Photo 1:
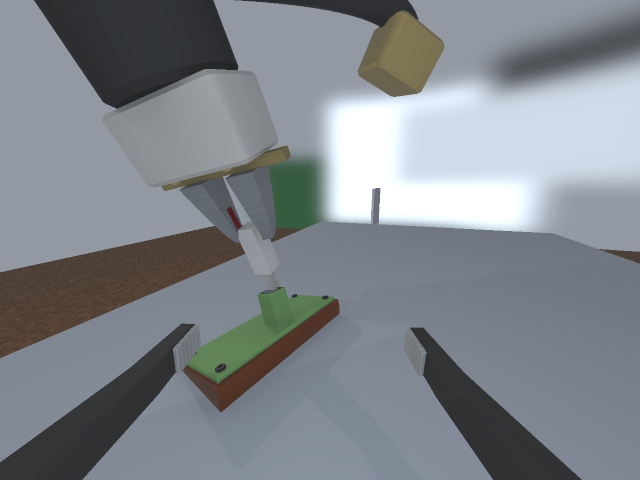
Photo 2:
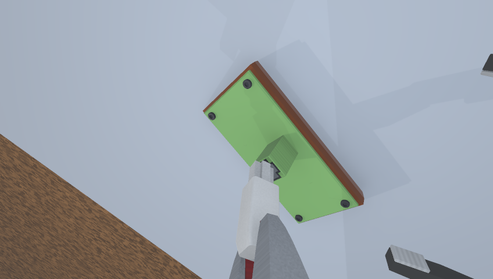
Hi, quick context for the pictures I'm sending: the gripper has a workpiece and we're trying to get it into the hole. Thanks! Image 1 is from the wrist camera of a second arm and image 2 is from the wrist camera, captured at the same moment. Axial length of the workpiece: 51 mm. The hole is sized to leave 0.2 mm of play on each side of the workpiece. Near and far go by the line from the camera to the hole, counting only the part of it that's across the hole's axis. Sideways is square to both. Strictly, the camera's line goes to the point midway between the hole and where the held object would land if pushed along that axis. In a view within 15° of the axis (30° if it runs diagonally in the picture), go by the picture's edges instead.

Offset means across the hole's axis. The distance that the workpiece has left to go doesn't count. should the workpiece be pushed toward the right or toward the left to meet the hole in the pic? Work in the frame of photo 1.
toward the left

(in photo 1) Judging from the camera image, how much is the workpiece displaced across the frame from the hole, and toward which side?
3.5 mm toward the right

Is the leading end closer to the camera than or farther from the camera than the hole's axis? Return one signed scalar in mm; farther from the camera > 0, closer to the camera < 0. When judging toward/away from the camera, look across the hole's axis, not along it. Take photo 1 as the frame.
2.7

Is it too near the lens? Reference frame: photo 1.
No

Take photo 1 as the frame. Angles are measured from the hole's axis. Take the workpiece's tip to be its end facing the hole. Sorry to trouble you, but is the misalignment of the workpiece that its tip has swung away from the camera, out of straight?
Yes

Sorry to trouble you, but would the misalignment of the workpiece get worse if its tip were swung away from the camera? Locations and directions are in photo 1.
Yes

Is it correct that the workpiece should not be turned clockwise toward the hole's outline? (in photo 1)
No

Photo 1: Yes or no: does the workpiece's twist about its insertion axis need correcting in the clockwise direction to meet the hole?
Yes

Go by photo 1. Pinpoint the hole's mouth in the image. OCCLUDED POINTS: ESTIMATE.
[271, 290]

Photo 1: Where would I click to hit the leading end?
[274, 285]

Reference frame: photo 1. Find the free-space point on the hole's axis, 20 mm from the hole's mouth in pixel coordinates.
[265, 264]

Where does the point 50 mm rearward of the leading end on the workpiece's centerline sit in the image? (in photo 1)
[249, 226]

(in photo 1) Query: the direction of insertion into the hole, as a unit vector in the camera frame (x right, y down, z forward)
[0.22, 0.97, 0.08]

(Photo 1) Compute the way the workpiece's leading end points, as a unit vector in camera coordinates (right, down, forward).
[0.25, 0.86, 0.44]

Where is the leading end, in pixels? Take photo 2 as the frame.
[261, 167]

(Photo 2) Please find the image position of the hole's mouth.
[268, 171]

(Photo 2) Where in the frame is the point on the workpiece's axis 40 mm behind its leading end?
[258, 231]

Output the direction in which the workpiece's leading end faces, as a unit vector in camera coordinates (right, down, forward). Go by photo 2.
[0.09, -0.61, 0.79]

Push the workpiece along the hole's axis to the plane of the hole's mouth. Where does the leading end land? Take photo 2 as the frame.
[263, 165]

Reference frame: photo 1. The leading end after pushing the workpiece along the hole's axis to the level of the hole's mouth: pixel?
[275, 288]
